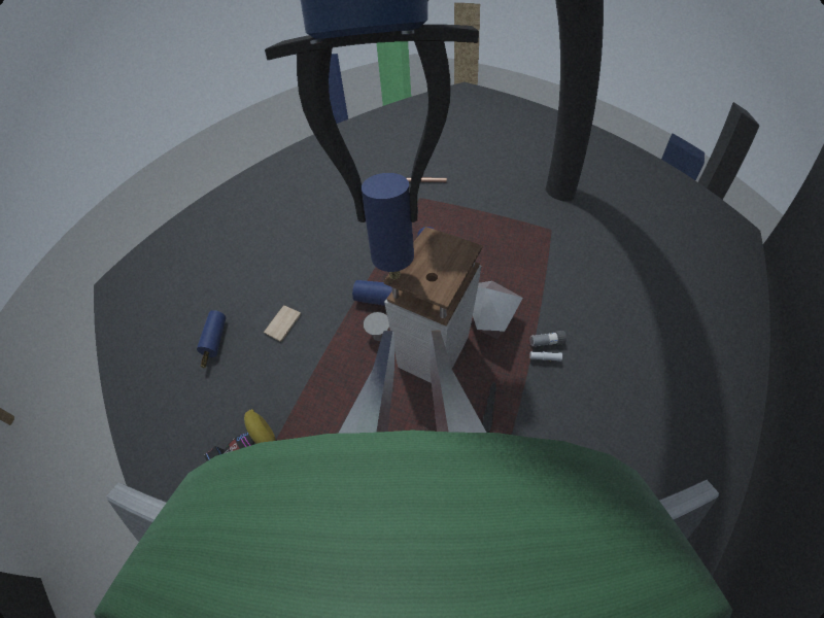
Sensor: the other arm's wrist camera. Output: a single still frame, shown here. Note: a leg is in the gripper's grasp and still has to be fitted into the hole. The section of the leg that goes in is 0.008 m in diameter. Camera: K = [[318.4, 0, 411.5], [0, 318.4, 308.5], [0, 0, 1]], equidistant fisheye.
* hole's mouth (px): [431, 277]
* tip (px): [394, 275]
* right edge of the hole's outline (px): [437, 276]
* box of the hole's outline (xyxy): [425, 272, 437, 281]
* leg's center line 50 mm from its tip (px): [389, 224]
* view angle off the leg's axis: 40.3 degrees
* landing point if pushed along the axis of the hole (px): [394, 276]
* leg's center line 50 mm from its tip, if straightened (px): [387, 223]
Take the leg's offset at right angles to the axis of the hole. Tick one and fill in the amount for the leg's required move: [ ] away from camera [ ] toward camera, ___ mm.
Toward camera, 3.6 mm
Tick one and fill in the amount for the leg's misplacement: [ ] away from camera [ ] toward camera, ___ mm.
Away from camera, 3.6 mm
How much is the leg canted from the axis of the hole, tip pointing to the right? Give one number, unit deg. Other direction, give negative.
-1.0
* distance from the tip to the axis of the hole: 27.2 mm
